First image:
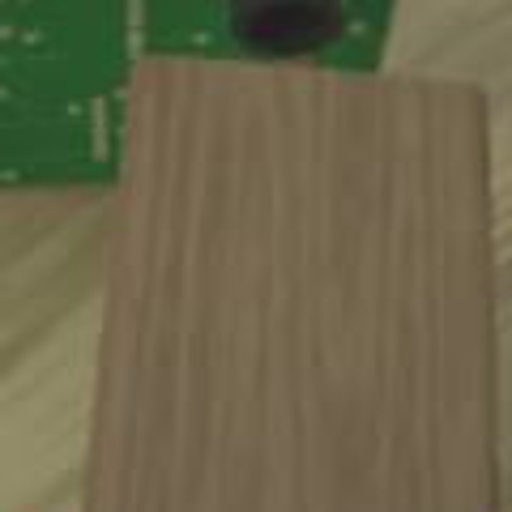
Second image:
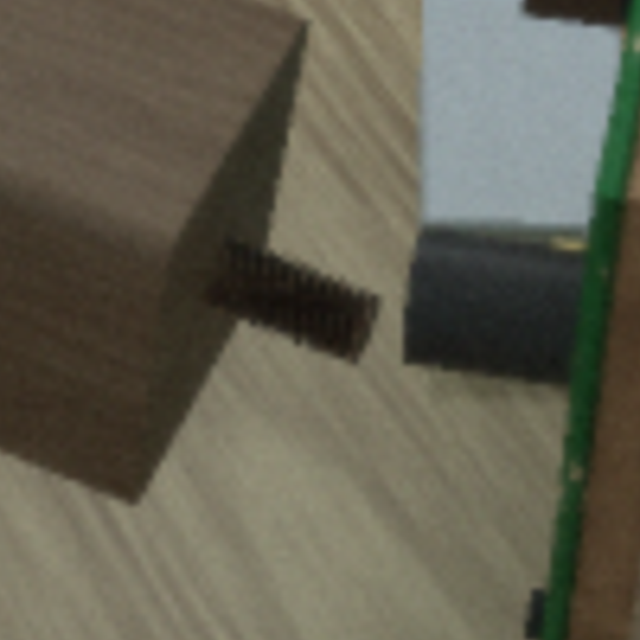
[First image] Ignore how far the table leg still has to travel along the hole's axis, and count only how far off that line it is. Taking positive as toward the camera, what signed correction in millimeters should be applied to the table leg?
+3.3 mm
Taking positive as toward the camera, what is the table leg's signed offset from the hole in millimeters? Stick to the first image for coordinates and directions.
-3.3 mm
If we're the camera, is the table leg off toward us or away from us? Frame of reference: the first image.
away from us
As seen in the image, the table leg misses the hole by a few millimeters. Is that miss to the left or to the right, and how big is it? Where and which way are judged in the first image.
To the right, 0.6 mm
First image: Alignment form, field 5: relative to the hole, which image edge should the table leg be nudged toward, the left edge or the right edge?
Left edge
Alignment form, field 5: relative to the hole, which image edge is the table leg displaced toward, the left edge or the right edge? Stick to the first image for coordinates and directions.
Right edge
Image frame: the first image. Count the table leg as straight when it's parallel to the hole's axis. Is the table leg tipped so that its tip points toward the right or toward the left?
Its tip points toward the right.
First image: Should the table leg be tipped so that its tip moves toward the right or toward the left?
Its tip should move toward the left.
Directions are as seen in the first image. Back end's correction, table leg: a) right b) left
a
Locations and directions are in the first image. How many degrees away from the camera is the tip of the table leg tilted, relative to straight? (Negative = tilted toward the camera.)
12°
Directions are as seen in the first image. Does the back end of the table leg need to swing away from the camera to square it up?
Yes
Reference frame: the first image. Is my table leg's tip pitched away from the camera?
Yes.
